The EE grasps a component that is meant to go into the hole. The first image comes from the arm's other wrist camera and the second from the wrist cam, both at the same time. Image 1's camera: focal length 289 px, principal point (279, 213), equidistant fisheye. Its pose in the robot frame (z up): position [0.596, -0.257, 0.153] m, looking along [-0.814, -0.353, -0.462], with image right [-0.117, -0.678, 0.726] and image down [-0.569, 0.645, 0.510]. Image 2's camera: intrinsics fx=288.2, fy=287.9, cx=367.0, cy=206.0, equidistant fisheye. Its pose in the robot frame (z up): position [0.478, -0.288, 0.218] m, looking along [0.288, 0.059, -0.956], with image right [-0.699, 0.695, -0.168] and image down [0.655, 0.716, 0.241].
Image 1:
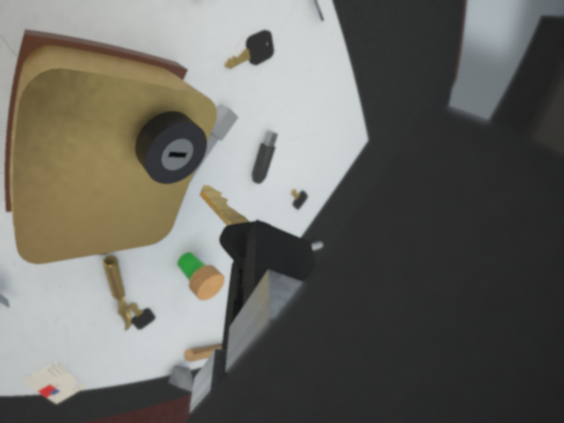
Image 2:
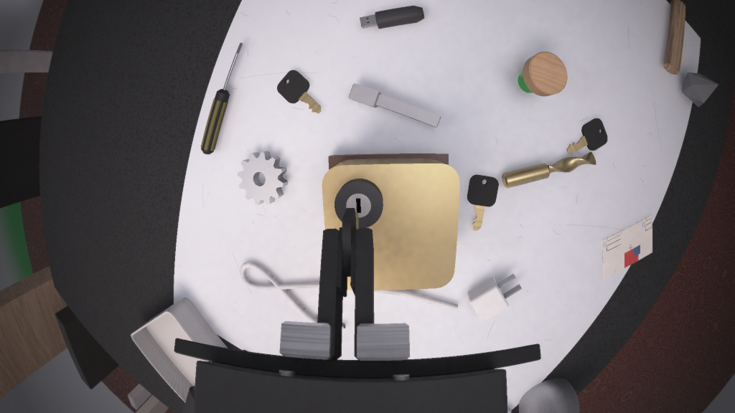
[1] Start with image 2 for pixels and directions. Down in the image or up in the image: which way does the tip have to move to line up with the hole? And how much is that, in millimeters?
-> up, 0.7 mm
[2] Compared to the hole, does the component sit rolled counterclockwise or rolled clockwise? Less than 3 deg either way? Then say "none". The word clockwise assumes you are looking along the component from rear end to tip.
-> none
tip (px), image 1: (204, 187)
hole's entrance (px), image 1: (177, 154)
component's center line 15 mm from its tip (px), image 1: (230, 214)
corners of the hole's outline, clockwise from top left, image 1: (169, 151), (187, 152), (185, 158), (167, 157)
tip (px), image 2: (356, 217)
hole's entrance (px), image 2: (358, 205)
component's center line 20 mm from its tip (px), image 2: (353, 230)
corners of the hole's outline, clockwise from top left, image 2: (356, 198), (360, 198), (361, 212), (356, 213)
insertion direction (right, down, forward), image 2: [0.04, -0.24, 0.97]
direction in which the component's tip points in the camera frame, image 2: [0.04, -0.25, 0.97]
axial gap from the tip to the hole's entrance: 21.6 mm
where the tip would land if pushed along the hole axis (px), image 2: (359, 206)
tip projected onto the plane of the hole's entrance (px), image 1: (175, 155)
